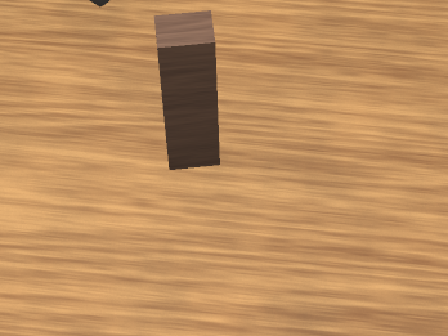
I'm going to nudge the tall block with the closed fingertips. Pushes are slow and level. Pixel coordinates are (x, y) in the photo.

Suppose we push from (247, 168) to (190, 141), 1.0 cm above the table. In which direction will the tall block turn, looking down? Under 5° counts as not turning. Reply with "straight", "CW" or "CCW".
straight
